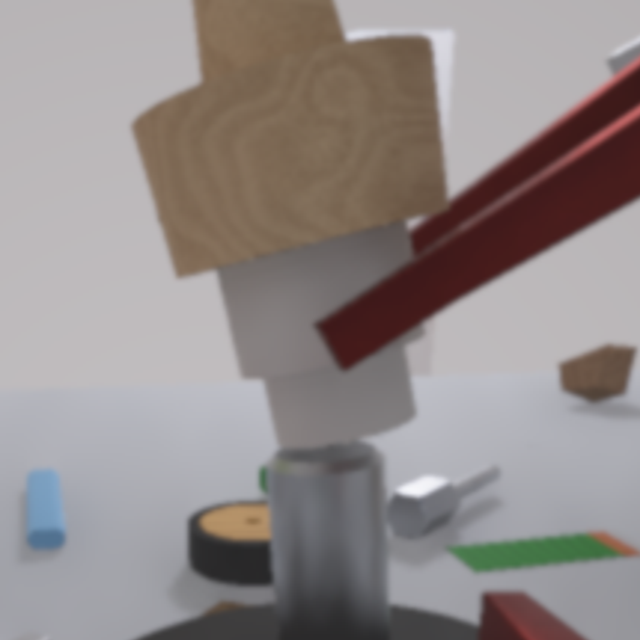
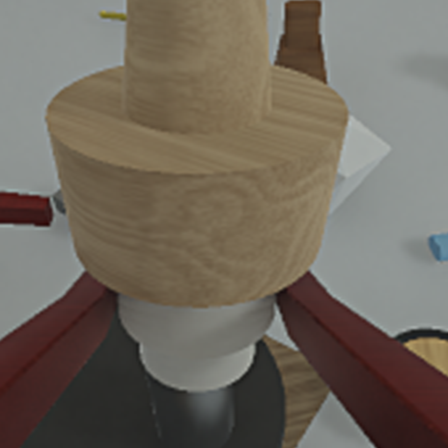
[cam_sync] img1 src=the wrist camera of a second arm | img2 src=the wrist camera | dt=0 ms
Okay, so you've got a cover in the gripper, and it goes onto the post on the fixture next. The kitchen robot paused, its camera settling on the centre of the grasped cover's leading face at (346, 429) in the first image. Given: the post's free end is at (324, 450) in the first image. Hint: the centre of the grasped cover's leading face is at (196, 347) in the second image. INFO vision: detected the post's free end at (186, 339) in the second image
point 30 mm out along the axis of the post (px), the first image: (317, 300)
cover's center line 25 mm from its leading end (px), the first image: (322, 308)
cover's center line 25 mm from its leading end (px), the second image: (196, 270)
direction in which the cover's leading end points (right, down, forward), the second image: [0.01, 0.81, 0.58]
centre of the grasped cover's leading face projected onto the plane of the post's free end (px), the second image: (197, 355)
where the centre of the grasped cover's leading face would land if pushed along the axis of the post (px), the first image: (346, 444)
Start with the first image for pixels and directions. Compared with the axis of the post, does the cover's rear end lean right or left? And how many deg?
9 degrees left
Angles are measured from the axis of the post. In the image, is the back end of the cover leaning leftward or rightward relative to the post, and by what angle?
Leftward, 9°
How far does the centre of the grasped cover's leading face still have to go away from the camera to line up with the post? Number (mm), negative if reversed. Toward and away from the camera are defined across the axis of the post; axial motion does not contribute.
-4.0
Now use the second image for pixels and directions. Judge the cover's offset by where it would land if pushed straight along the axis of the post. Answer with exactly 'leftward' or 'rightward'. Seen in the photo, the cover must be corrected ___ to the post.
leftward
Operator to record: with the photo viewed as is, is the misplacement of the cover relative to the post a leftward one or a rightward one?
Rightward
